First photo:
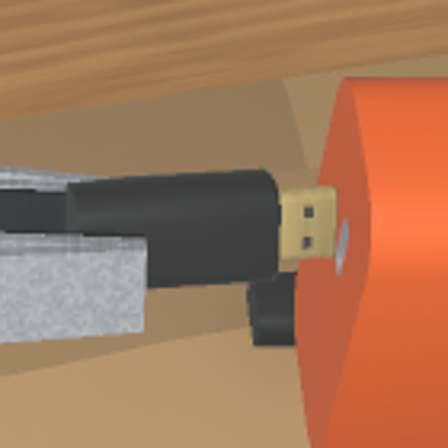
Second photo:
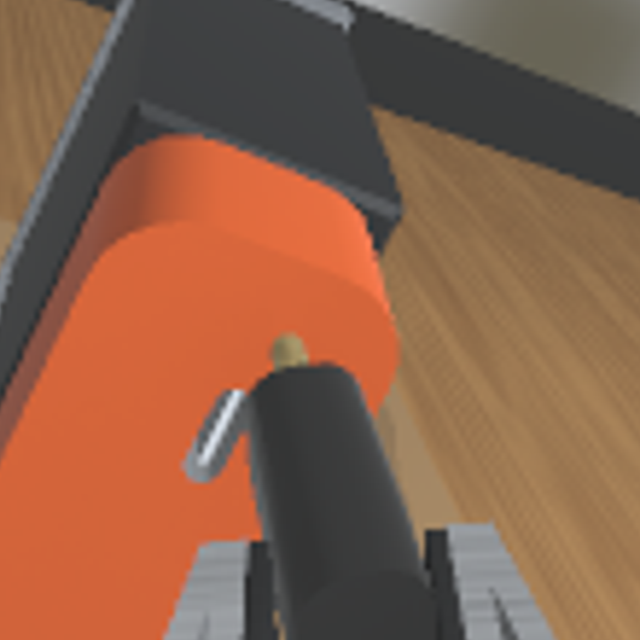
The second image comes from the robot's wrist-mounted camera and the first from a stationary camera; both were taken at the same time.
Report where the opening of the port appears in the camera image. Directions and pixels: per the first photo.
(341,246)
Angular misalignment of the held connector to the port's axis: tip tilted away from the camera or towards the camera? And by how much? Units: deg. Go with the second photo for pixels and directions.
1° towards
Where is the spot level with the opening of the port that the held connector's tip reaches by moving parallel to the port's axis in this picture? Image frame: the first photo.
(354,220)
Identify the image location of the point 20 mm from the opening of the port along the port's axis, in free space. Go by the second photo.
(221,615)
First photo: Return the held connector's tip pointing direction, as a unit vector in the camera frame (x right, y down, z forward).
[0.99, -0.06, 0.11]
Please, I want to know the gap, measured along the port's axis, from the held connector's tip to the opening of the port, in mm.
2.2
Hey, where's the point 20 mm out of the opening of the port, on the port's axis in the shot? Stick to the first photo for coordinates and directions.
(162,248)
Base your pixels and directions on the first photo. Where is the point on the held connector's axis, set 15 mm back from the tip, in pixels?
(198,229)
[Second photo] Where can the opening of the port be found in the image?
(218,436)
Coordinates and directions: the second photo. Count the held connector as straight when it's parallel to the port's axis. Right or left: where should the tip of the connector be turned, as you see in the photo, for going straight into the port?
right
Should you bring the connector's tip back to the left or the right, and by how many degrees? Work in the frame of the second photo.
The right, 5°
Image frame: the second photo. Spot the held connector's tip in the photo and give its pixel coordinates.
(289,379)
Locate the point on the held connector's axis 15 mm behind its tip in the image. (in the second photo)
(324,502)
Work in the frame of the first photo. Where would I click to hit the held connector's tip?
(334,221)
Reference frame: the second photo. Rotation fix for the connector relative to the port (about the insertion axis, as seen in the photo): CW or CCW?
CW
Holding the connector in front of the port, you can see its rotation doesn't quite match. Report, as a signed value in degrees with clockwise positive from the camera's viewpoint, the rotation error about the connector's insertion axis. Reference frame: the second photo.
-29 degrees
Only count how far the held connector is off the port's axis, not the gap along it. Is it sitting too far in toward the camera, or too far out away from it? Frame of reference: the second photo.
Too far in toward the camera
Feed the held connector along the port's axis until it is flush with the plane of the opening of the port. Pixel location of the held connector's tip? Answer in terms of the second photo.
(287,364)
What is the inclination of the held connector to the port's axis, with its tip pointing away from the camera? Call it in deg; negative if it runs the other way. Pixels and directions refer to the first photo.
+5
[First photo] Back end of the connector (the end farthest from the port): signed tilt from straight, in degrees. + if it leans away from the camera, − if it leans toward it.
-5°
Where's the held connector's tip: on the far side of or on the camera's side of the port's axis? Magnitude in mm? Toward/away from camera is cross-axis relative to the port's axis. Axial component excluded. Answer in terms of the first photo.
7.8 mm to the camera's side
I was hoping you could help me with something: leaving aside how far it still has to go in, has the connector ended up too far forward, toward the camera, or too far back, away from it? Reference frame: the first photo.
forward
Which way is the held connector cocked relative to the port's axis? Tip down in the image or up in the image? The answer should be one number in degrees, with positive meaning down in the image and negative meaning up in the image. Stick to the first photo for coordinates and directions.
-3
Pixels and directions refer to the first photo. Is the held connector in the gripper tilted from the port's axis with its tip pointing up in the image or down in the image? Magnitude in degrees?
3° up
